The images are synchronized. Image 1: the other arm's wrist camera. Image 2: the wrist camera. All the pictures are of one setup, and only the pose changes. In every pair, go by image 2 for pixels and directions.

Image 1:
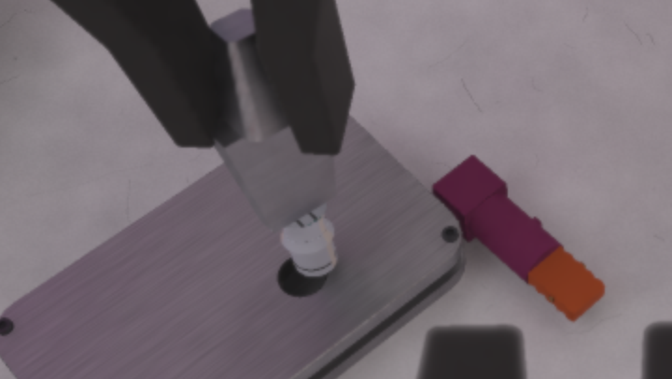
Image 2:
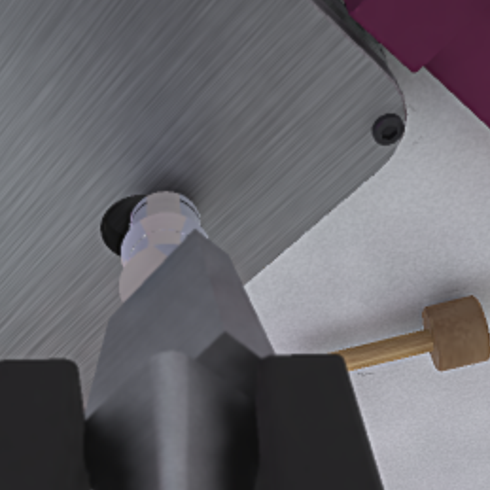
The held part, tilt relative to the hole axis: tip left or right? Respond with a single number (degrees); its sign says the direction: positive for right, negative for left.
2.0
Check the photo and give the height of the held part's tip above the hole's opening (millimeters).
3.0 mm

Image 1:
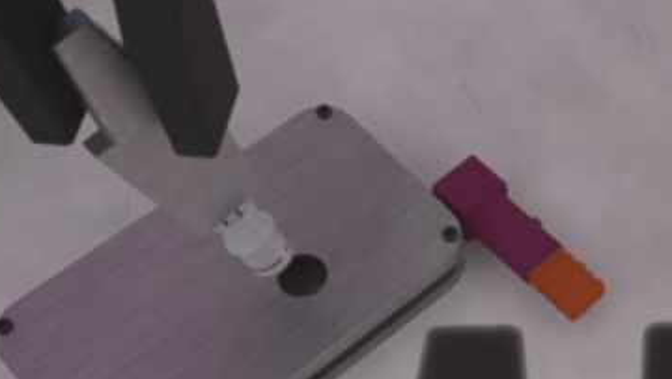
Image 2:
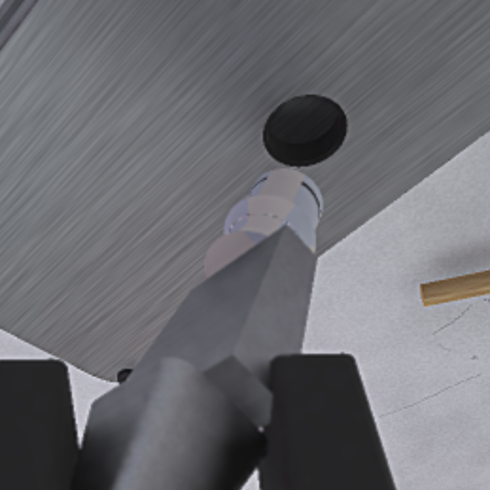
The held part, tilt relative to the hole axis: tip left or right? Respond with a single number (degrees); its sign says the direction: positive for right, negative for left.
17.8
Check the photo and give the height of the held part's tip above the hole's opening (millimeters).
13.1 mm

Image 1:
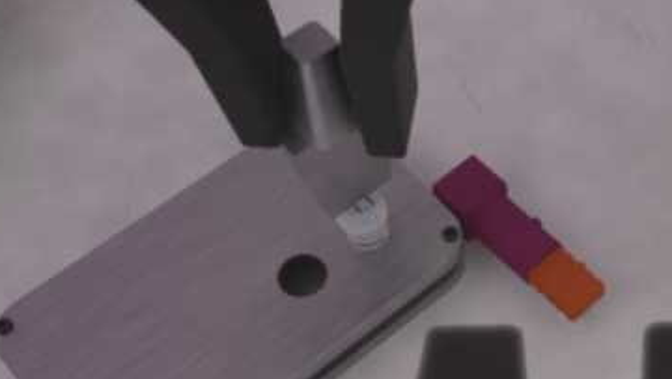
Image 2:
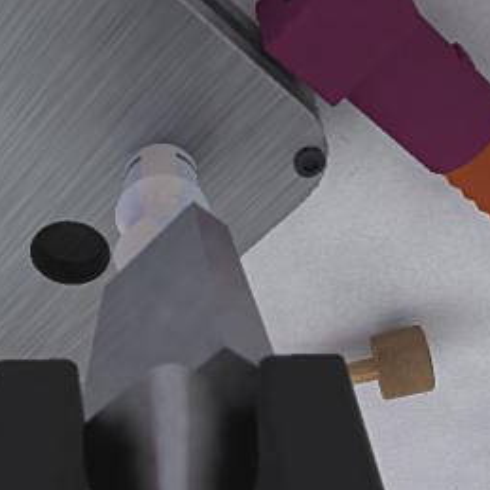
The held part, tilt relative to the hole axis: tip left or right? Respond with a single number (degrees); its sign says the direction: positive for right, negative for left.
0.0
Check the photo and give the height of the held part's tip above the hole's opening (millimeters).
0.2 mm

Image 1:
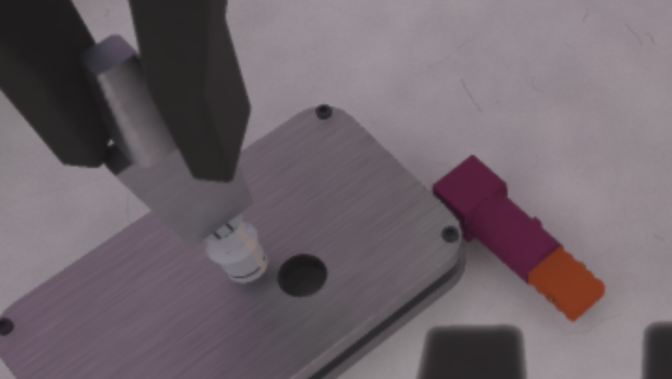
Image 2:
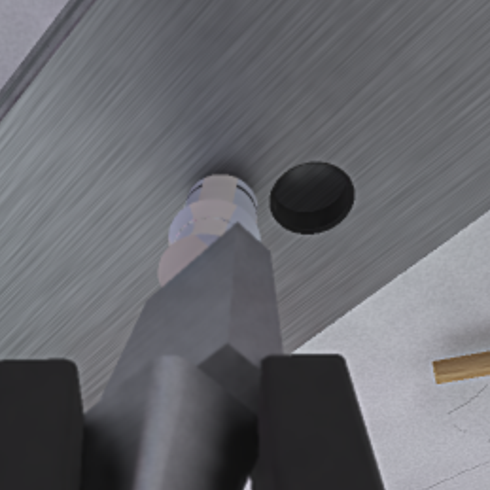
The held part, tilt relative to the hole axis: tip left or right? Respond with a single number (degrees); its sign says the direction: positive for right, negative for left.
6.5
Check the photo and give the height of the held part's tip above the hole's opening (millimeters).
2.3 mm

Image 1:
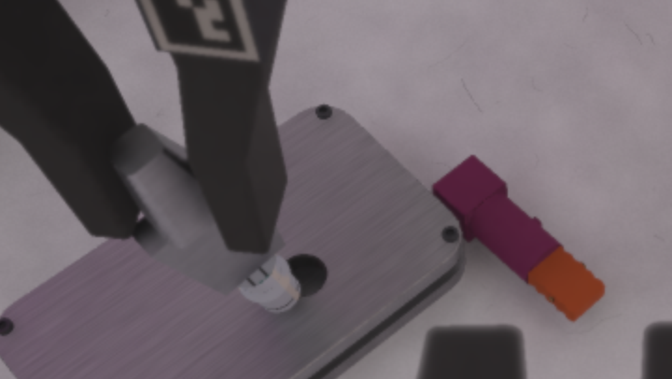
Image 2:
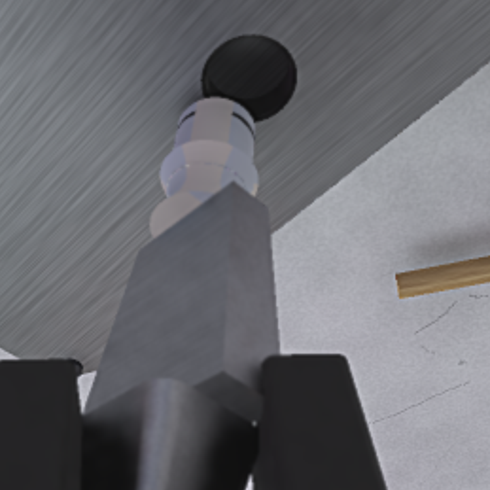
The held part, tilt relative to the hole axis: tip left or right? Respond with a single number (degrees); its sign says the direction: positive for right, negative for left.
6.9
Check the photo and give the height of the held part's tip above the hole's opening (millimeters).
1.4 mm

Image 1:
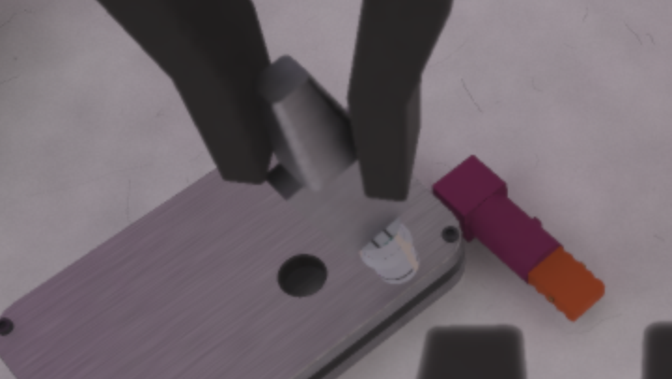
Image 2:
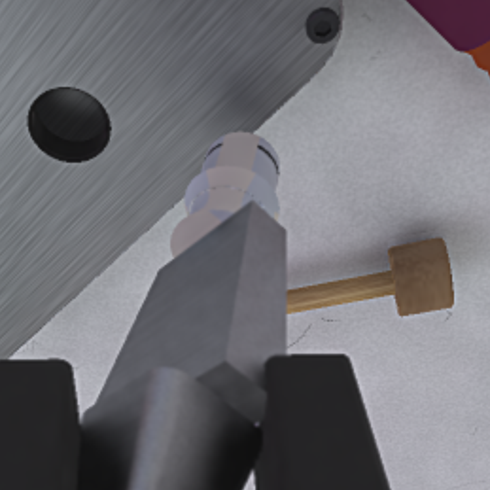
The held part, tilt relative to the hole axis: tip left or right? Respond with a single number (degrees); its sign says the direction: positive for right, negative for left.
9.4
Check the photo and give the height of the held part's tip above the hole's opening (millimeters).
10.1 mm
